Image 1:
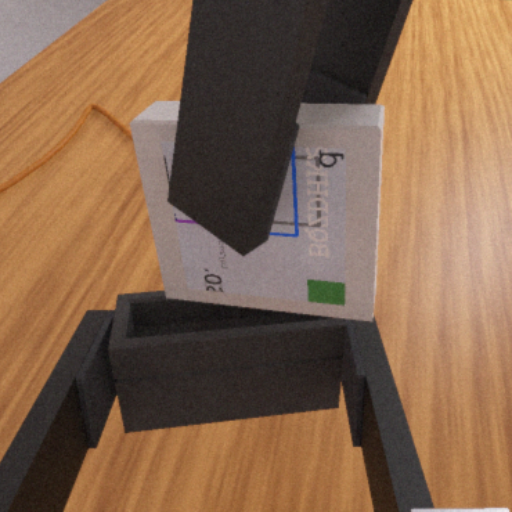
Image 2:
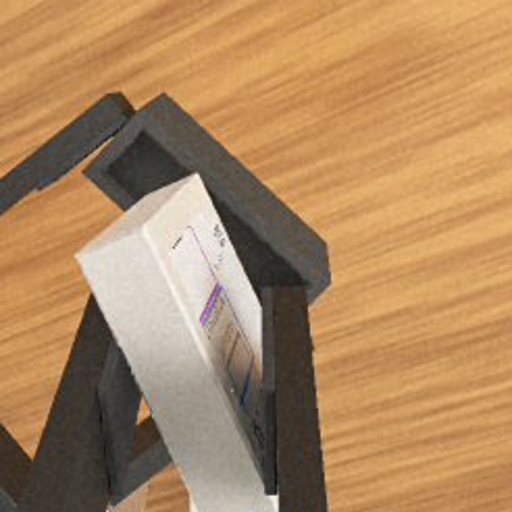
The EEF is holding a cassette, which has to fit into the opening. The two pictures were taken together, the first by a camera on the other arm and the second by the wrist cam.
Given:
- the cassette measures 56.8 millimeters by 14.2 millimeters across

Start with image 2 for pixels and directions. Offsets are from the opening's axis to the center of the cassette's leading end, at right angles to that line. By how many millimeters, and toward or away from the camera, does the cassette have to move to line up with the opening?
10.3 mm toward the camera.
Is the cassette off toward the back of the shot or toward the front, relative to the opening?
Toward the back
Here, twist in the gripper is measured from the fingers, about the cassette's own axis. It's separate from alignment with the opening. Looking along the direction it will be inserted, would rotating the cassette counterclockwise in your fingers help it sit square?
No
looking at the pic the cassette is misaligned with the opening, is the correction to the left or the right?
to the left
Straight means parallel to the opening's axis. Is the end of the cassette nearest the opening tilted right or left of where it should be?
right
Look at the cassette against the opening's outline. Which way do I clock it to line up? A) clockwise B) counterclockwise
B
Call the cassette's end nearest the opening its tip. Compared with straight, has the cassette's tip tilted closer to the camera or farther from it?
Farther from the camera.
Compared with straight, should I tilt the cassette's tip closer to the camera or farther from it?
Closer to the camera.
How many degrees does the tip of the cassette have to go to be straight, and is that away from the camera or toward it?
2°, toward the camera
